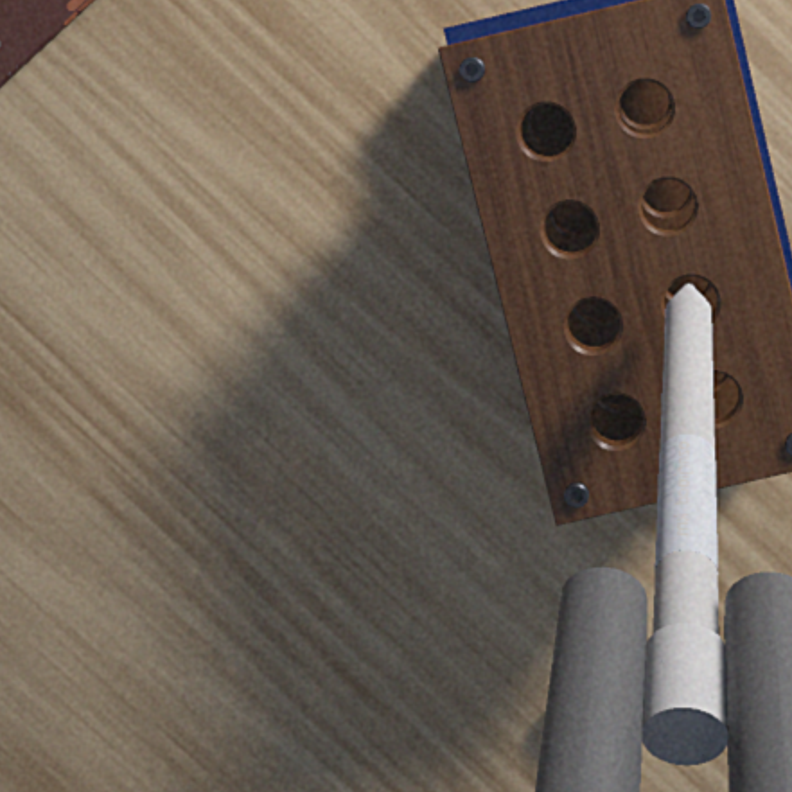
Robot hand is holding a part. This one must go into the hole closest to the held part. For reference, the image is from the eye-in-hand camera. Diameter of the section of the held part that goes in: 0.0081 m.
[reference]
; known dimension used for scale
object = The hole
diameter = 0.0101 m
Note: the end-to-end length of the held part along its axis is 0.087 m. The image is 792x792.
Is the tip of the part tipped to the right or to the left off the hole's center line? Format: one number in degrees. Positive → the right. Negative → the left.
2
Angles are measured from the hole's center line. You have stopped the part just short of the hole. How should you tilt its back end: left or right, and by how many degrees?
Right, 2°
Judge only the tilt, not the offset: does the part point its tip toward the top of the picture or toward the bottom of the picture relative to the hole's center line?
up
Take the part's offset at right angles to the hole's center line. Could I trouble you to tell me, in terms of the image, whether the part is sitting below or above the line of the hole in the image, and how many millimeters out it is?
Above, 4.6 mm
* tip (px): (688,288)
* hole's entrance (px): (691,303)
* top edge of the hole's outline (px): (691,277)
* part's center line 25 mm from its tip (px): (687,376)
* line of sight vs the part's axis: 34°
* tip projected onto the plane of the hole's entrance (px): (686,279)
